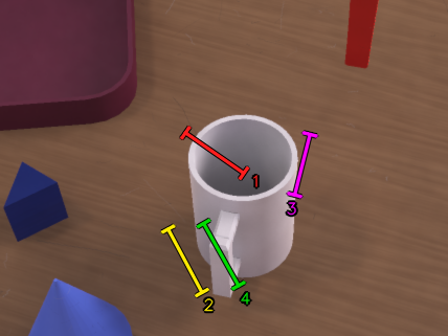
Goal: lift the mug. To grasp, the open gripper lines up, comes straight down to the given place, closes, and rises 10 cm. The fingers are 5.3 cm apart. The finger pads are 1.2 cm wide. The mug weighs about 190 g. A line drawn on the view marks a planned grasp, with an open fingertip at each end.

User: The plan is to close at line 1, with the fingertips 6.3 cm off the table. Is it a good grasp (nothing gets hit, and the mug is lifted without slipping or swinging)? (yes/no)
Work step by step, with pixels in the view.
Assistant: Open fingertips: (185, 132) and (243, 173)
Way in: clear.
The fingers overlap it by 2.8 cm from their tips.
Width at the pads: 0.5 cm
Once gripped, the pads press on it head-on.
Weight: about 190 g
Center of mass: (241, 211), 3.7 cm horizontally from the middle of where it's gripped
The pads can hold that.
Answer: yes
